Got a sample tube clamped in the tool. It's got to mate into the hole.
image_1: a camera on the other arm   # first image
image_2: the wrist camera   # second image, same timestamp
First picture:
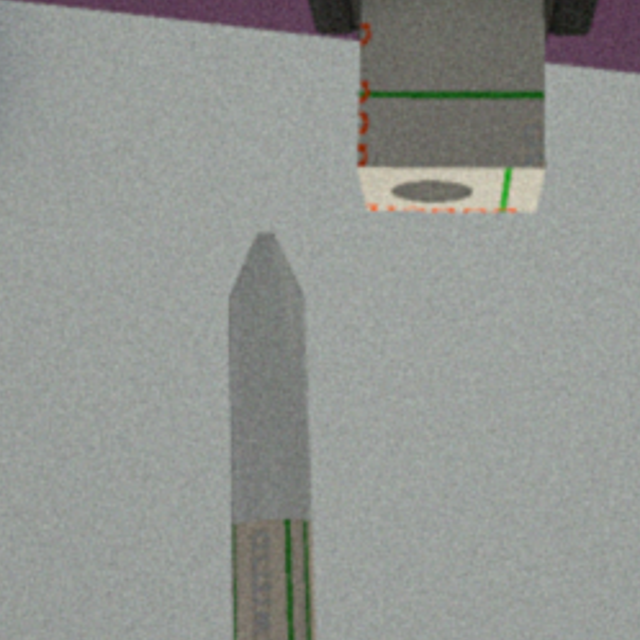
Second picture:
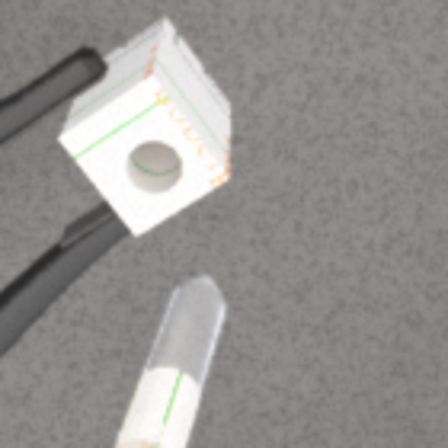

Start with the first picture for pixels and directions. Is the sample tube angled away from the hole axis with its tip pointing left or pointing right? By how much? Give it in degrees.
left, 3.9 degrees
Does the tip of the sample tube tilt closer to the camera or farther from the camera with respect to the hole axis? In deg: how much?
farther, 6.4 degrees
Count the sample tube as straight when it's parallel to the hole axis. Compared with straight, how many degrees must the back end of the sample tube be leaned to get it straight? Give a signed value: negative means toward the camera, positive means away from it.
+6.4°
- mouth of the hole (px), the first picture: [432, 191]
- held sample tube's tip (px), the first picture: [265, 235]
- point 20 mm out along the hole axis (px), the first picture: [430, 344]
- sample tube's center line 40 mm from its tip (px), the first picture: [272, 557]
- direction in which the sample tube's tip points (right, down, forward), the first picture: [-0.06, -0.94, 0.34]
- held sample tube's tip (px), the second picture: [205, 281]
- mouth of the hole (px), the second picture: [154, 167]
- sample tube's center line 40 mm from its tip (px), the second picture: [163, 408]
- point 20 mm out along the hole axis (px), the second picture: [145, 216]
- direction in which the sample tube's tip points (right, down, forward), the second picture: [0.21, -0.40, 0.89]
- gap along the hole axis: 6.8 mm
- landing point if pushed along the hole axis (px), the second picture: [207, 263]
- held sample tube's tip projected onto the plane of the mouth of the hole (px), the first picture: [267, 183]
